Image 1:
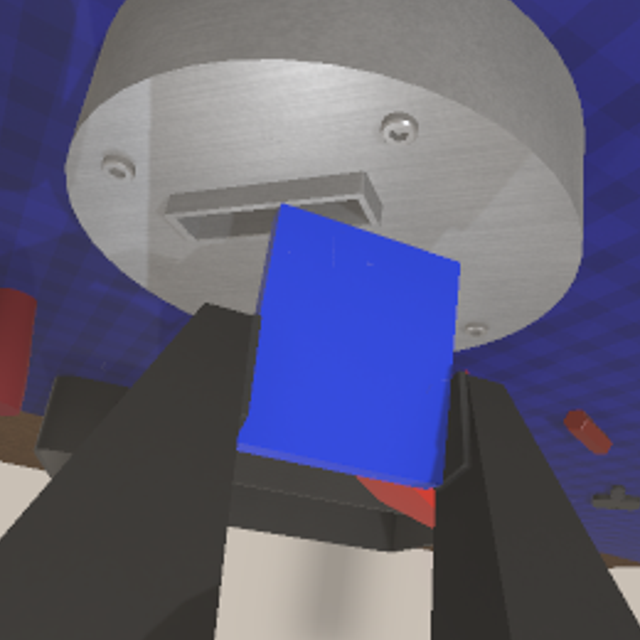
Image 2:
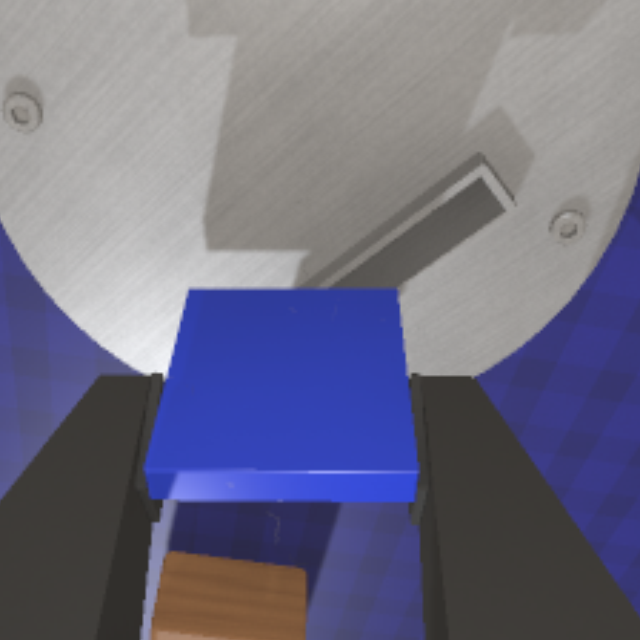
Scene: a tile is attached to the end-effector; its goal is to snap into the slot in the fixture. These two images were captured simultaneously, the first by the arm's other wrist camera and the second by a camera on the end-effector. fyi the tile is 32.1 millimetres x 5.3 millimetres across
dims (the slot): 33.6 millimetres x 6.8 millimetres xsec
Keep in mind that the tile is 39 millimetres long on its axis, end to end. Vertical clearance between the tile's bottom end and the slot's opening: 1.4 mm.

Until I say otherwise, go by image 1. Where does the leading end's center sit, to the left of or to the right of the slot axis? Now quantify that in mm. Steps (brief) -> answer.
Leading end at [369, 240], slot at [270, 221]
Gap along the axis ≈ 1.4 mm
Pushed straight in, it lands at [370, 233]
Its miss has a component of 100.7 px to the right
Scale that way ≈ 5.95 px/mm
Offset = 100.7 / 5.95 = 16.9 mm
=> 16.9 mm right

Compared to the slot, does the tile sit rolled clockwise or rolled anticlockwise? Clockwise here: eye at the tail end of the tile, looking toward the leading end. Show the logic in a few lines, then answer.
Across its leading end, its midline runs from [277, 210] to [453, 268]
Matched to the slot, that would run from [283, 247] to [464, 232]
So it's rolled about 41° clockwise
=> clockwise
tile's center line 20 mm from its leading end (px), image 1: [354, 349]
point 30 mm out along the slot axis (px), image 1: [237, 386]
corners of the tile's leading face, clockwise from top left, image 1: [281, 201], [460, 261], [446, 274], [273, 218]
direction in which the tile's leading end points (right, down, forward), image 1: [0.12, -0.94, 0.33]
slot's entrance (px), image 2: [397, 263]
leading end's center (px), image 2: [293, 302]
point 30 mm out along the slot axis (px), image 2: [413, 390]
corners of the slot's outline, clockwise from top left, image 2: [299, 310], [480, 177], [506, 211], [327, 336]
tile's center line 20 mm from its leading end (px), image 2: [287, 384]
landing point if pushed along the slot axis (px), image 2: [293, 297]
